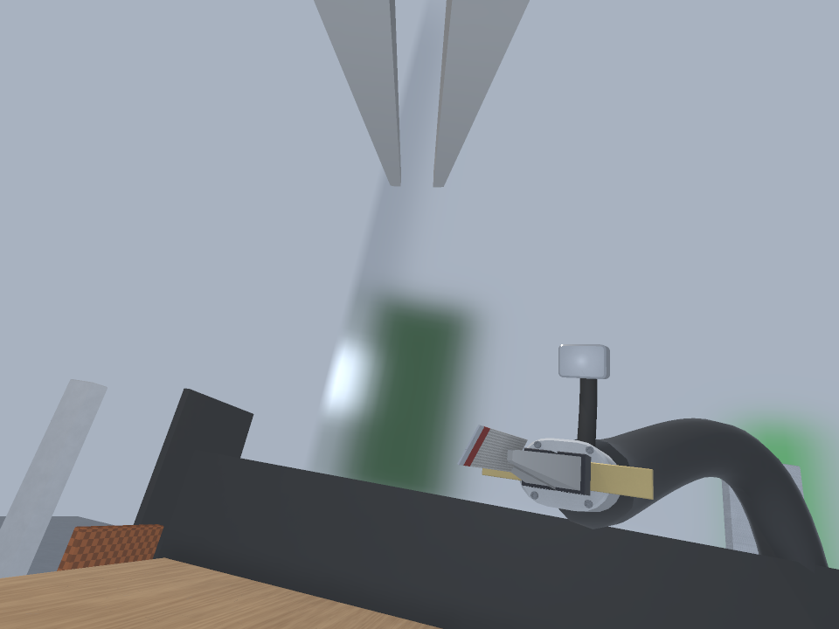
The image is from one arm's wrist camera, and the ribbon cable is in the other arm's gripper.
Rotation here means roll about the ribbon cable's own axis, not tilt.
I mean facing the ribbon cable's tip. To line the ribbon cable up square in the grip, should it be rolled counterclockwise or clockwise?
counterclockwise
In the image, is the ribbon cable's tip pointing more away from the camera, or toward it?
toward
